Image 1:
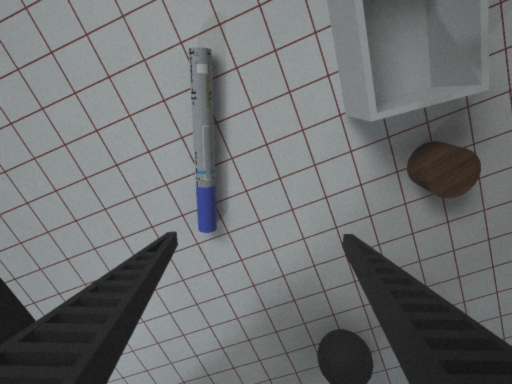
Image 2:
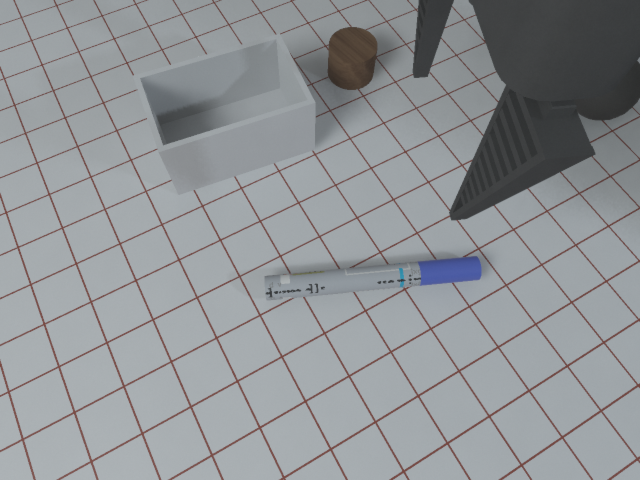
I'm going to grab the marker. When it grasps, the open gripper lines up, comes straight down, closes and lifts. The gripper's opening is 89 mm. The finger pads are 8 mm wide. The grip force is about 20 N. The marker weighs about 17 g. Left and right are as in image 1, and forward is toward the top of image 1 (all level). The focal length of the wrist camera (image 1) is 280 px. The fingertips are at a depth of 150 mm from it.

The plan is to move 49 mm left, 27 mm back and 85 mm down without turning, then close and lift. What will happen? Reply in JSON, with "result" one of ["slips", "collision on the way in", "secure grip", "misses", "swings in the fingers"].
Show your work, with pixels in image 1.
Open fingertips: (151, 218) and (255, 219)
Their height above the table: 8 mm
Way in: clear.
The fingers overlap it by 8 mm from their tips.
Width at the pads: 16 mm
Once gripped, the pads press on it head-on.
Weight: about 17 g
Center of mass: (204, 148), 61 mm horizontally from the middle of where it's gripped
The pads can hold that.
Answer: {"result": "secure grip"}
